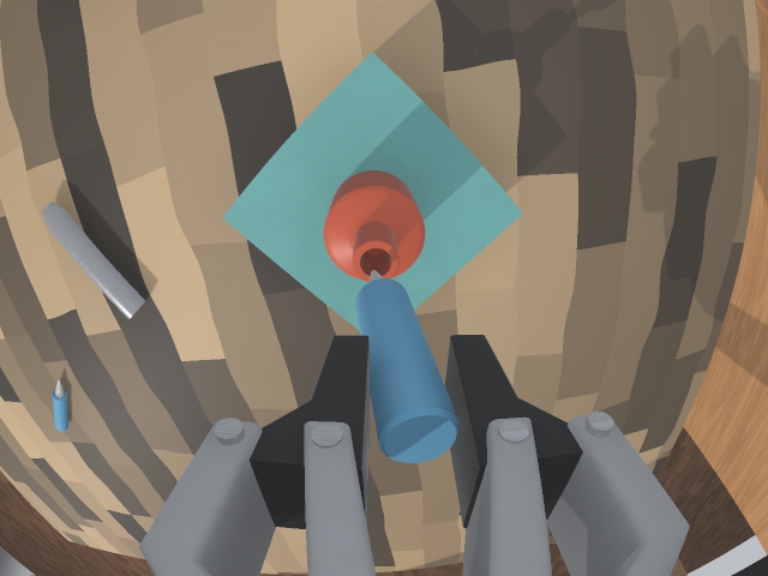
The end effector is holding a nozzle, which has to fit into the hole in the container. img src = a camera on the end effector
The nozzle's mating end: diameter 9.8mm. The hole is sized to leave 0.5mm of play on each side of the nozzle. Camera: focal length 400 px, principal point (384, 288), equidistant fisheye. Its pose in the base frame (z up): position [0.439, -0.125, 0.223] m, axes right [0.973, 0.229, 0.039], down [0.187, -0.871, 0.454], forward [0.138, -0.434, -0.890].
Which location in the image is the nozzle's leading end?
(374, 272)
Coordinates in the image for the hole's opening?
(375, 262)
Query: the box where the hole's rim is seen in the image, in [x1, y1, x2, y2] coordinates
[360, 248, 391, 277]
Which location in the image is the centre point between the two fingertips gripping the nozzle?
(408, 373)
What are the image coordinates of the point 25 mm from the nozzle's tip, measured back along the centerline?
(384, 308)
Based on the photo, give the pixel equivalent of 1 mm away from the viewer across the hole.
2.7
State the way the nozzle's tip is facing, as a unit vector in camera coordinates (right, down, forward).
[-0.14, -0.45, 0.88]
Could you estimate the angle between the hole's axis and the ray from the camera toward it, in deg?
23
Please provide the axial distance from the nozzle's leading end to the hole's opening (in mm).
0.2
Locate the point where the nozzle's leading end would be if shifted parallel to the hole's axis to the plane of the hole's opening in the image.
(374, 272)
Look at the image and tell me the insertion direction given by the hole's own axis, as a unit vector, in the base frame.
[0.00, 0.00, -1.00]
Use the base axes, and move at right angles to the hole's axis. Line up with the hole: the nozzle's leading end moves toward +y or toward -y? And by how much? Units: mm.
3.5 mm +y
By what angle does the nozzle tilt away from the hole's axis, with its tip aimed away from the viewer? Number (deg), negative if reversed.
0
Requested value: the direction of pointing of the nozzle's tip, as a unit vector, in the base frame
[-0.10, -0.02, -1.00]
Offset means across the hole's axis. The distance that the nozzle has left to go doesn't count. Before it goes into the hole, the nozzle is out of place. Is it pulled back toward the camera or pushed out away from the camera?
Pushed out
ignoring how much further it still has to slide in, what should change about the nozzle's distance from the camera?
make it closer
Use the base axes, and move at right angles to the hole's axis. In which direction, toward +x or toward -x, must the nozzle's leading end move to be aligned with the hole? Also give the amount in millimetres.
0.1 mm -x
